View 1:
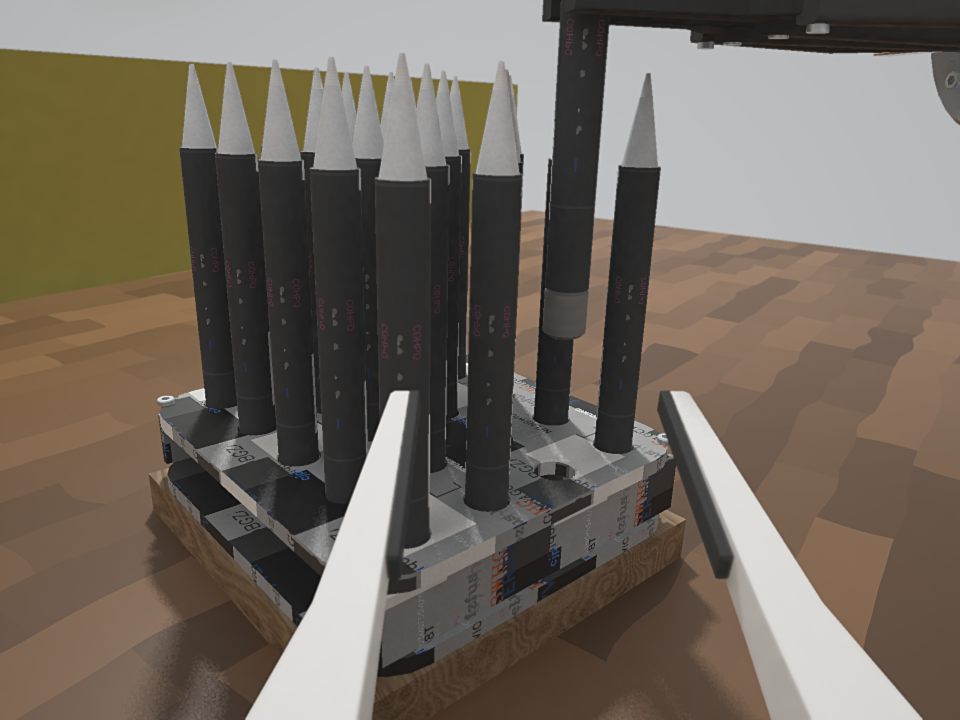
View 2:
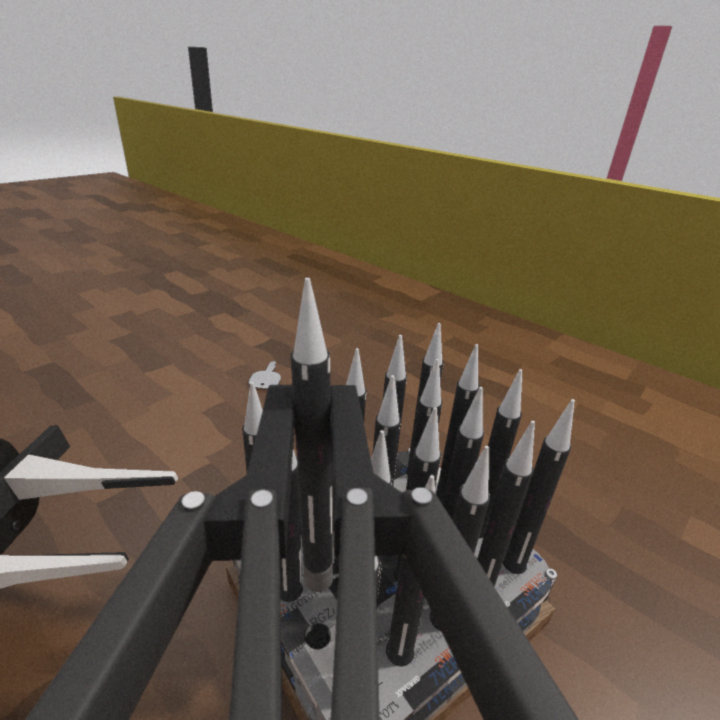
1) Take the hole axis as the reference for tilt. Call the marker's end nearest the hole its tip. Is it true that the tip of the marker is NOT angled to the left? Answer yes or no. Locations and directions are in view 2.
yes
